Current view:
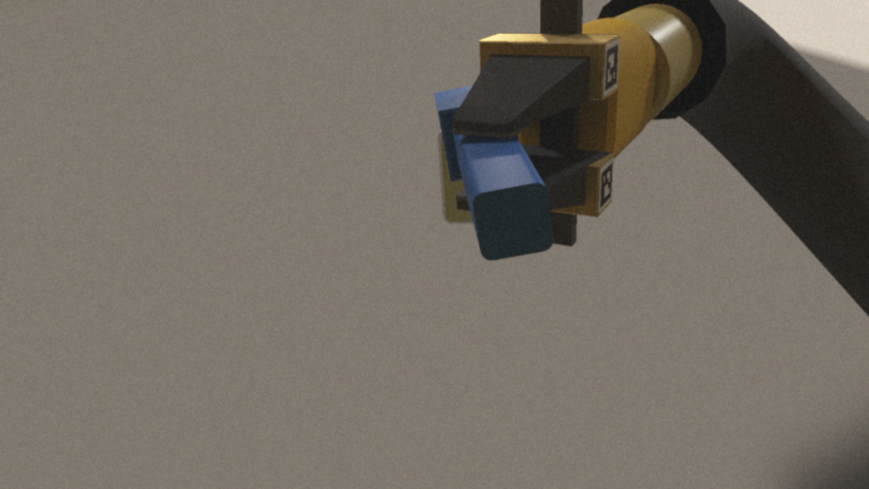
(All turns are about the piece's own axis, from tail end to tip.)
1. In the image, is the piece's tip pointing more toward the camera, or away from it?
toward
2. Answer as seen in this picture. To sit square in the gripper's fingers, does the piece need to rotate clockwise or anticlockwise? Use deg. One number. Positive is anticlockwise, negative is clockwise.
-7
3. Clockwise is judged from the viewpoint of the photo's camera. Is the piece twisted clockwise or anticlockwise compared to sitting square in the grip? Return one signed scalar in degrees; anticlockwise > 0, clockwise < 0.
7
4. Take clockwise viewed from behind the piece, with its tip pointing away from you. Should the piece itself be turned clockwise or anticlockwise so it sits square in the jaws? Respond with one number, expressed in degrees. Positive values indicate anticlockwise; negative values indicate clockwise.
7
